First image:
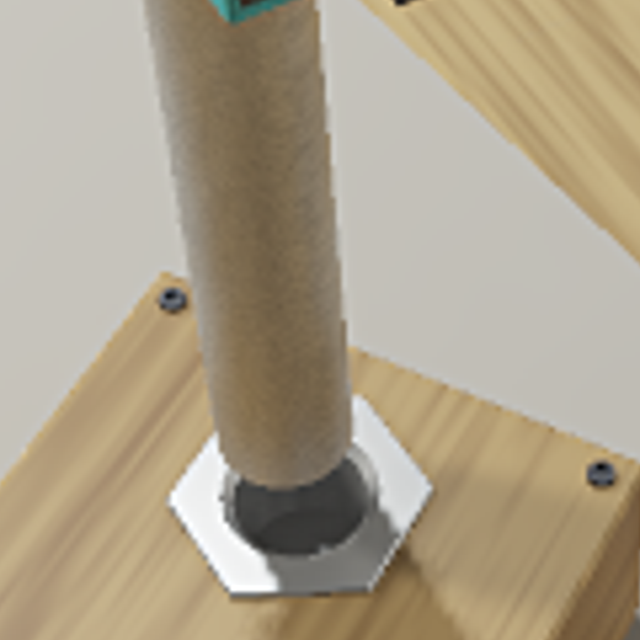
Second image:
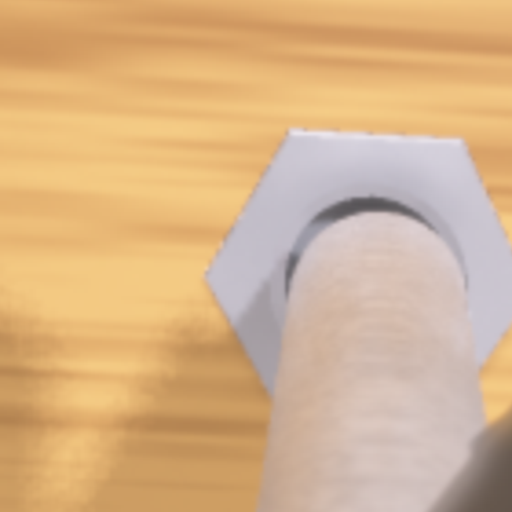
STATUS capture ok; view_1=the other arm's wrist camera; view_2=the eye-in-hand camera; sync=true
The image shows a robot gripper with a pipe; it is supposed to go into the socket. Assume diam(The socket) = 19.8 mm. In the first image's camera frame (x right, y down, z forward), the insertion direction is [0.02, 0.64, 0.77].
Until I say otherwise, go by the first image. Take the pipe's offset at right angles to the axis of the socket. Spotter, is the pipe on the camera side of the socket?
No

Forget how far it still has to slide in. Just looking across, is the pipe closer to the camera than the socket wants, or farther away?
farther away

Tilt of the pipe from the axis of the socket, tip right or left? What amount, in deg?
0°

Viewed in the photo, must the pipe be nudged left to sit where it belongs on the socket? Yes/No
No
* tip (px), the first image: [285, 430]
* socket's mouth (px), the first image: [300, 492]
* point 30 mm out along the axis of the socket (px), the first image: [285, 367]
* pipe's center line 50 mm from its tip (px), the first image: [255, 195]
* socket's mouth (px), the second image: [368, 287]
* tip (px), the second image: [377, 303]
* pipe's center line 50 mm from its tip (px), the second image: [378, 475]
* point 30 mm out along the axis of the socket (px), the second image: [368, 370]
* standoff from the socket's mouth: 13 mm
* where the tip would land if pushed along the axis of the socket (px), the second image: [377, 270]
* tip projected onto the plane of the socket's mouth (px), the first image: [291, 482]
